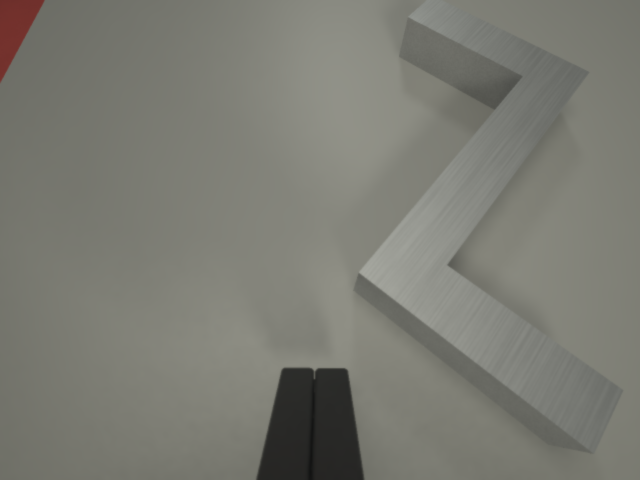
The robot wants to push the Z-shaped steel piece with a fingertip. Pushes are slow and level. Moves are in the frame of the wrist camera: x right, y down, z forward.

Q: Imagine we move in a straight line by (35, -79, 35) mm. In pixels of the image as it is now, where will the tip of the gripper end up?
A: (390, 182)

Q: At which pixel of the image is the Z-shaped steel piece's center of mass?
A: (478, 174)

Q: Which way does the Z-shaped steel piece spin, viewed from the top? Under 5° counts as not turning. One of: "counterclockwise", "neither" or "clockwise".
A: clockwise
